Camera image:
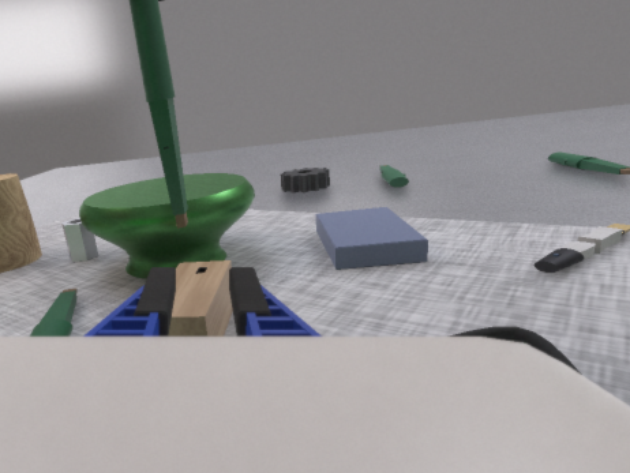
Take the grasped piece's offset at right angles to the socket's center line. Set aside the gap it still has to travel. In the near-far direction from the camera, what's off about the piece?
It's too near the camera.

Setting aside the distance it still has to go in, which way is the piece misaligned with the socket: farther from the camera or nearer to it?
Nearer

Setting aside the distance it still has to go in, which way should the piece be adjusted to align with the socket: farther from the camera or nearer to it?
Farther

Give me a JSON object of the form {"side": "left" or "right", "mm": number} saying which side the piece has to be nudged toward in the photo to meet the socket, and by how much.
{"side": "right", "mm": 5.2}

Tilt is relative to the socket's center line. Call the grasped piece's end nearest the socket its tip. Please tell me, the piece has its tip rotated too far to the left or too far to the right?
Too far to the right.
